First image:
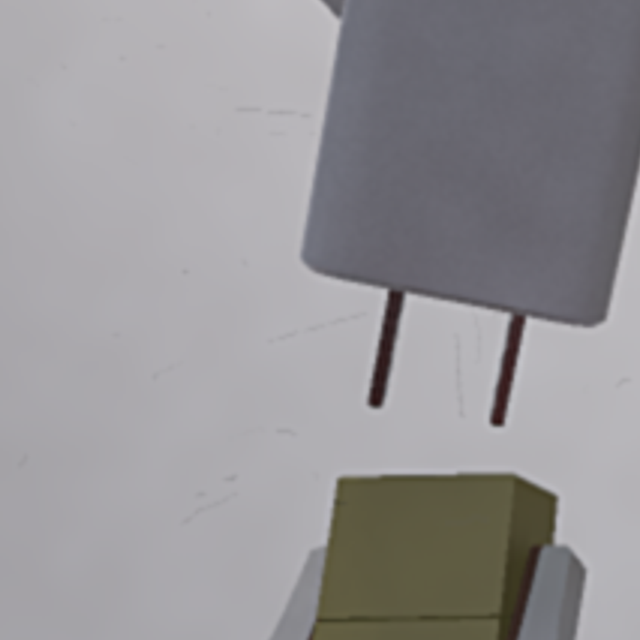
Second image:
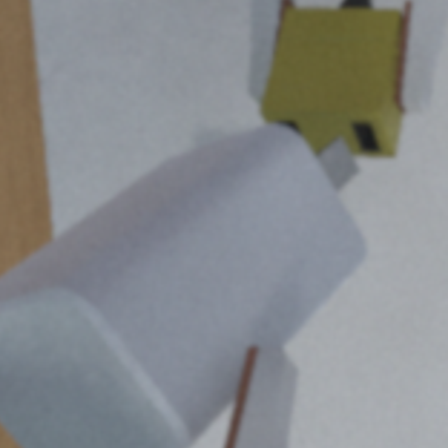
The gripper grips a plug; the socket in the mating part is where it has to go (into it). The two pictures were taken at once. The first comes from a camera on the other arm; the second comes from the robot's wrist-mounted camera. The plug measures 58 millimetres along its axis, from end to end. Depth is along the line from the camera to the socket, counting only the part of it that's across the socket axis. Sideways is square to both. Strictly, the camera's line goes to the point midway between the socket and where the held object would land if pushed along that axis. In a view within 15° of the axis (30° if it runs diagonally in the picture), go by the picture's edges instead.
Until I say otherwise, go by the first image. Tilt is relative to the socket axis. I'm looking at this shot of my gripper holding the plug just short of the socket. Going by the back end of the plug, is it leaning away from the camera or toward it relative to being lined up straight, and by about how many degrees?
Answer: Toward the camera, 29.2°

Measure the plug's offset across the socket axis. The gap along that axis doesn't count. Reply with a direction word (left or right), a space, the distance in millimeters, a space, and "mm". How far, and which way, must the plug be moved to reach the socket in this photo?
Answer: right 2.6 mm

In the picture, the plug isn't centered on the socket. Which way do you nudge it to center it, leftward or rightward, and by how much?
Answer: Rightward, 2.6 mm

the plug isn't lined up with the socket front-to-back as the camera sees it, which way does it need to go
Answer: back, away from the camera

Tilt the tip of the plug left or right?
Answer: Right
